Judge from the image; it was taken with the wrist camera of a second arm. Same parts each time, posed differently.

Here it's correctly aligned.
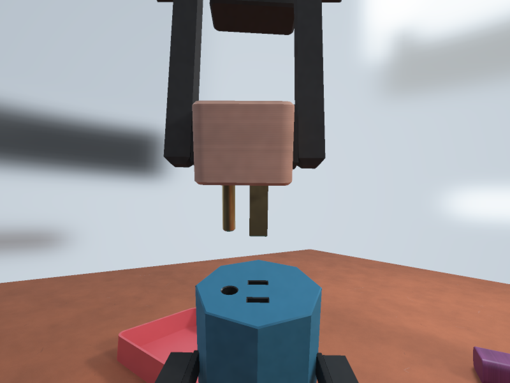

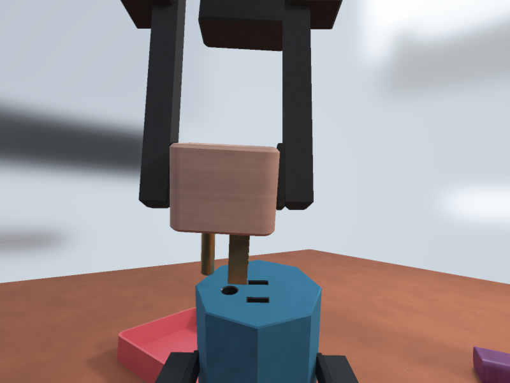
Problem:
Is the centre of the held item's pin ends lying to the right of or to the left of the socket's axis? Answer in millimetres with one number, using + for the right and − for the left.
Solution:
-7.5
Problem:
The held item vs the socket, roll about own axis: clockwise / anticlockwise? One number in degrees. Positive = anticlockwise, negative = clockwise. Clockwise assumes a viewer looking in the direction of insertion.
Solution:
0
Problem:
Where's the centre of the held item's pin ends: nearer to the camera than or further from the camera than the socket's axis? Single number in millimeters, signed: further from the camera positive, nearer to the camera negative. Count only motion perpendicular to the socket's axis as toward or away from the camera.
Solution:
-8.2

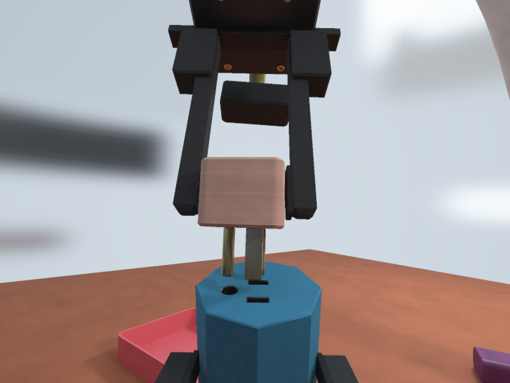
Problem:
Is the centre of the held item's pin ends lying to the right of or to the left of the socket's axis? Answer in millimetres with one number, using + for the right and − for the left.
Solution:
-1.0
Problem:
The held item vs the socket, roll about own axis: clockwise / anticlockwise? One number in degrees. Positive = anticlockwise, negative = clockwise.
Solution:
-6
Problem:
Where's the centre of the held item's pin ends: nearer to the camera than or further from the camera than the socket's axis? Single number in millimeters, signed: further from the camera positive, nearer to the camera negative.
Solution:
1.6

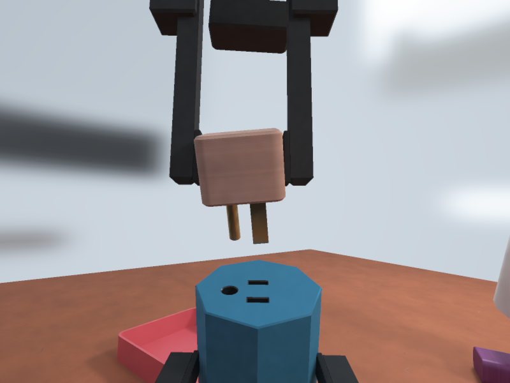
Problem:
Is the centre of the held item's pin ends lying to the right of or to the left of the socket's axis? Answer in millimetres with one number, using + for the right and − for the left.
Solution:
1.6
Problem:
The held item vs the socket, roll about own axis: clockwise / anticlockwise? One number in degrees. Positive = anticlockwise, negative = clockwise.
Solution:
1
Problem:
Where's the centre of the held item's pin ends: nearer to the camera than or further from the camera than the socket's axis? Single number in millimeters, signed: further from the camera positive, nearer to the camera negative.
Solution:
14.8

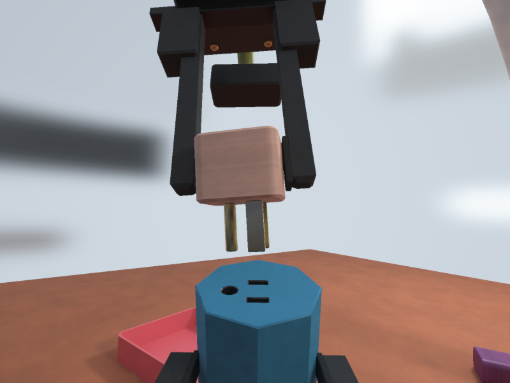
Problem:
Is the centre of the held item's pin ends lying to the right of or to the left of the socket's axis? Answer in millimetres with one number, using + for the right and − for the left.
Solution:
0.7
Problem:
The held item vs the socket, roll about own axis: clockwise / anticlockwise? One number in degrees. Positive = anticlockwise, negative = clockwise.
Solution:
-8
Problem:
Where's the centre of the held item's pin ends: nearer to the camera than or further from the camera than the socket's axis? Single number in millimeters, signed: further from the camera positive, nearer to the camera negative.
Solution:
3.1

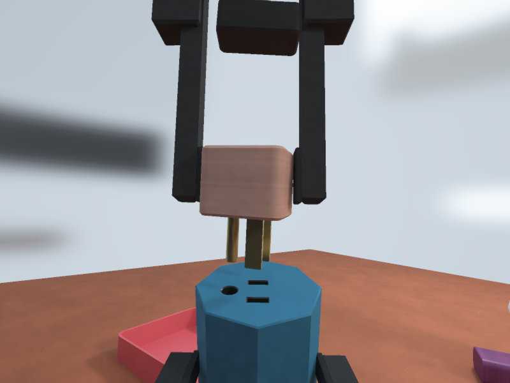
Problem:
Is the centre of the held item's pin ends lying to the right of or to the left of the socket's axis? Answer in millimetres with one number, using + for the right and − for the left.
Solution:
0.3
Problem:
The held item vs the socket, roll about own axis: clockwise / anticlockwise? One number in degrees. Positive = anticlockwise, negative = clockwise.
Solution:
-16
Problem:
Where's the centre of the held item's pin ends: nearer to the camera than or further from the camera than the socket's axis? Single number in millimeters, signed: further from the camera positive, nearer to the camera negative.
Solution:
4.0

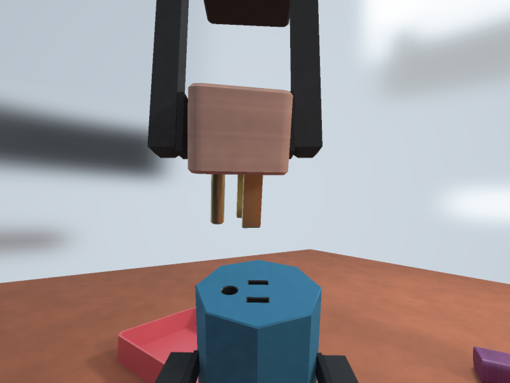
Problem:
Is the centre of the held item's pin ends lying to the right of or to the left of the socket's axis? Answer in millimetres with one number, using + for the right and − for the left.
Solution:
-4.1
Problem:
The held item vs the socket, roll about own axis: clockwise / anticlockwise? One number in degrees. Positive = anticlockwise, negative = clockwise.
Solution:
13
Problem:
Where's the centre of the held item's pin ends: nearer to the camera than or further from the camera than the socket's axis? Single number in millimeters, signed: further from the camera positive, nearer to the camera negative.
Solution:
-2.4

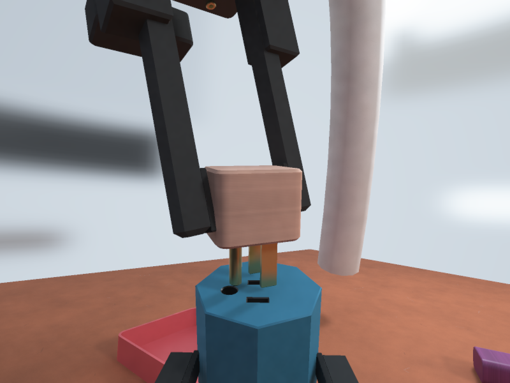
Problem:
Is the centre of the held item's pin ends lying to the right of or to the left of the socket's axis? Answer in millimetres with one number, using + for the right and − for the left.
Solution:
2.0
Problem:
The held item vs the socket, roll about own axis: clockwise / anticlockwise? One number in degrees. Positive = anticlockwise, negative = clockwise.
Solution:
22
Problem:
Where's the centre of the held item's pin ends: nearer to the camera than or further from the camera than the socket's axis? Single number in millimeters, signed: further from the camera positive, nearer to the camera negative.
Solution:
2.0
